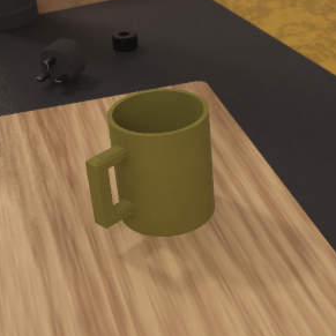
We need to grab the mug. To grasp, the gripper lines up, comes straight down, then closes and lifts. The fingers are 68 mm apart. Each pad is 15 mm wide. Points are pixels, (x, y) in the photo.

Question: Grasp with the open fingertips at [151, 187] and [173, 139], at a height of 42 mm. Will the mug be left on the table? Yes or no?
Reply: Yes
